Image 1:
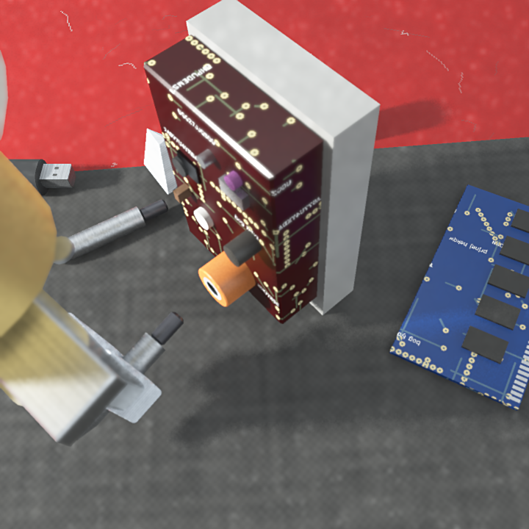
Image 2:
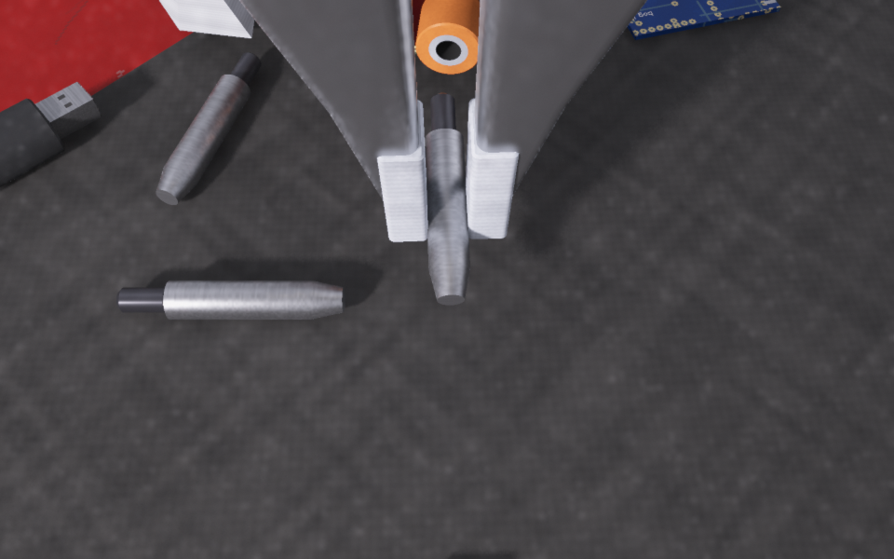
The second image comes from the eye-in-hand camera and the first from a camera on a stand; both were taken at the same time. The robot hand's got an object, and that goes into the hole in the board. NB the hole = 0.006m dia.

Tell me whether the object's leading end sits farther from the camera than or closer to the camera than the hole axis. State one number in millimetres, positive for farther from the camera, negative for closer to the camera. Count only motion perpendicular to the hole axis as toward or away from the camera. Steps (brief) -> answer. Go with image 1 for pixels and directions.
Image 1: tip at (179, 315), hole at (212, 288)
Image 2: tip at (442, 97), hole at (448, 50)
Let g be the gap along the axis, d the offset away from image 1's camera, and s the offset downward in image 1
s ≈ 0.5 mm
In image 1 it looks 13.9 mm out along the axis: 0.98 g + 0.21 d = 13.9
In image 2 it looks 10.3 mm out along the axis: 0.68 g + 0.68 d + 0.27 s = 10.3
Solving: g = 14.0 mm, d = 1.0 mm
So: 1.0
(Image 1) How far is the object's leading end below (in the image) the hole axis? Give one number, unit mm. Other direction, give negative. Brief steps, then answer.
Tip at (179, 315), hole at (212, 288)
Gap along the axis ≈ 14.0 mm
Pushed straight in, it lands at (212, 290)
Its miss has a component of 1.6 px down in the image
Scale that way ≈ 3.03 px/mm
Offset = 1.6 / 3.03 = 0.5 mm
So: 0.5
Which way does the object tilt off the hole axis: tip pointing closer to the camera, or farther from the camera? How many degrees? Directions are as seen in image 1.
Closer, 4°
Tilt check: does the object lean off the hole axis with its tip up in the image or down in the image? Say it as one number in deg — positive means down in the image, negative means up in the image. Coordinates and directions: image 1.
-11
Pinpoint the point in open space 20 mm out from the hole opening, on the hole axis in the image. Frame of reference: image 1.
(163, 325)
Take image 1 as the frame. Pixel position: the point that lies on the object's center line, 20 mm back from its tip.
(136, 362)
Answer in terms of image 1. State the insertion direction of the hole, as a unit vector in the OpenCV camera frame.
[0.76, -0.58, 0.30]
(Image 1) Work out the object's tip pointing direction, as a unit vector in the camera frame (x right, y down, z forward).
[0.65, -0.73, 0.22]
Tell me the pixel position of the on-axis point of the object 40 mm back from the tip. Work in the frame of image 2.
(449, 259)
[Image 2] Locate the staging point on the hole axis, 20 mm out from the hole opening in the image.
(439, 114)
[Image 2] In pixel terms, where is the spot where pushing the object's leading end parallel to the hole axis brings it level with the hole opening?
(448, 54)
